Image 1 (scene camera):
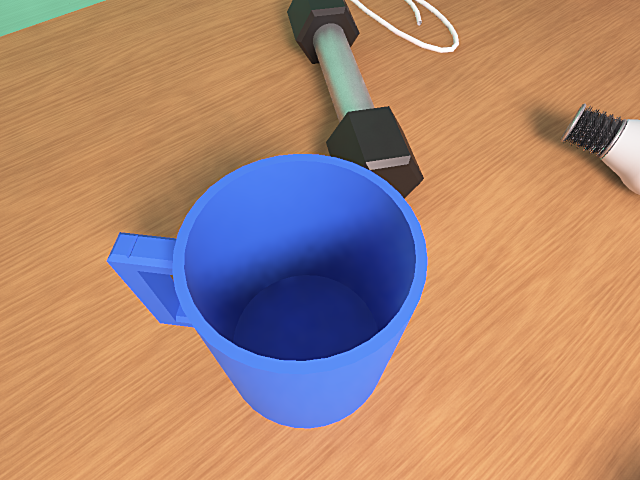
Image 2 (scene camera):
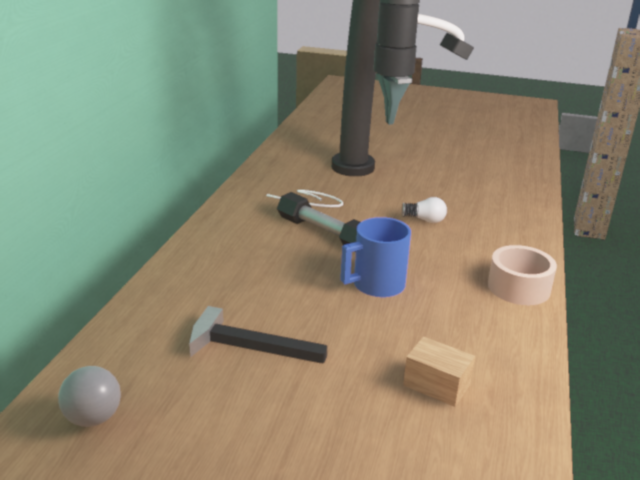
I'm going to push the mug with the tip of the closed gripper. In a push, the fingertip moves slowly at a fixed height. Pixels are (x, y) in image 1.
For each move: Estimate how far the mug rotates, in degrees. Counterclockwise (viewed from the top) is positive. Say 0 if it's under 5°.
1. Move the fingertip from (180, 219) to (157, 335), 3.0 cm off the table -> 33
